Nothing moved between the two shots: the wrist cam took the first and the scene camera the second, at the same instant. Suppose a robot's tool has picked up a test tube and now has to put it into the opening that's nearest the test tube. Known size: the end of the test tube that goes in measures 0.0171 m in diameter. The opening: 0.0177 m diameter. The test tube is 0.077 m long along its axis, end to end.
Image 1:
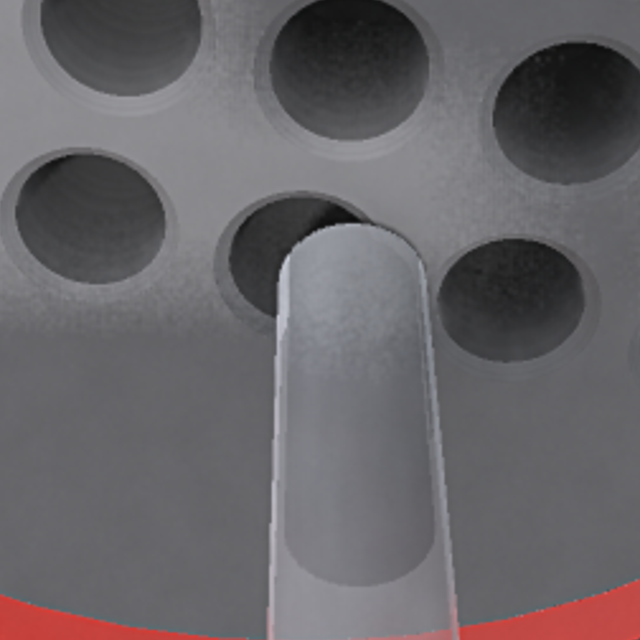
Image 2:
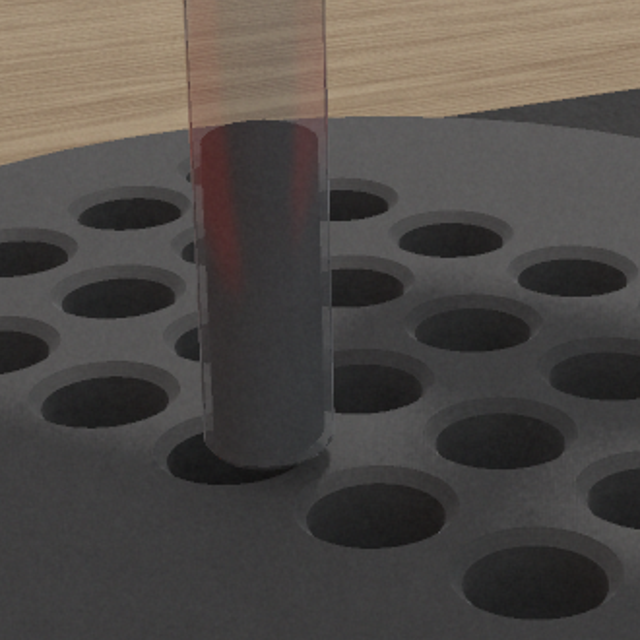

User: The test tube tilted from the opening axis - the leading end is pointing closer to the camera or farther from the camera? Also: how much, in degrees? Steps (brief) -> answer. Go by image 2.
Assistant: If it were straight, the test tube would be seen about 62° from end-on
It's seen about 59° from end-on
Its tail end leans 62 - 59 = 3° closer to the camera, so its leading end points farther from the camera
=> 3° farther

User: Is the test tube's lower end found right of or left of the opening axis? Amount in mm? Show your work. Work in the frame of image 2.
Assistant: Leading end at (269, 439), opening at (233, 446)
Gap along the axis ≈ 2.4 mm
Pushed straight in, it lands at (270, 455)
Its miss has a component of 36.7 px right
Scale that way ≈ 7.59 px/mm
Offset = 36.7 / 7.59 = 4.8 mm
=> 4.8 mm right

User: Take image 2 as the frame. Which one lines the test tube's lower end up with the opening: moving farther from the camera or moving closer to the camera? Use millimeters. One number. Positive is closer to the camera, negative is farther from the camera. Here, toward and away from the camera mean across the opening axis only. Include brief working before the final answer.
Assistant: Image 2: leading end at (269, 439), opening at (233, 446)
Image 1: leading end at (352, 280), opening at (302, 269)
Let g be the gap along the axis, d the offset away from image 2's camera, and s the offset to the right in image 2
s ≈ 4.8 mm
In image 2 it looks 0.6 mm out along the axis: 0.89 g + 0.46 d = 0.6
In image 1 it looks 0.9 mm out along the axis: 0.53 g - 0.67 d - 0.52 s = 0.9
Solving: g = 2.3 mm, d = -3.2 mm
=> -3.2
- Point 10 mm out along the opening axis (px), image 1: (299, 315)
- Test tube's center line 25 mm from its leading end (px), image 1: (356, 416)
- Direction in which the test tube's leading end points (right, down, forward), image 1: [0.00, -0.60, 0.80]
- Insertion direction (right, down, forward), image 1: [0.03, -0.56, 0.83]
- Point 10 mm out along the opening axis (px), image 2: (230, 378)
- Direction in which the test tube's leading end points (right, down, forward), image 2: [-0.02, 0.92, 0.38]
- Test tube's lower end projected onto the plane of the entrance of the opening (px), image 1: (352, 270)

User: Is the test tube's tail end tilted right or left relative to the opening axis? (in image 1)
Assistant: Right

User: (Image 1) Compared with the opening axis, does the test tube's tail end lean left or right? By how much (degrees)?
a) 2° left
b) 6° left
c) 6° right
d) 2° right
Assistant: d

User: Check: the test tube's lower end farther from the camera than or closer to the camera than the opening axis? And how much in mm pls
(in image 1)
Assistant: 0.2 mm closer
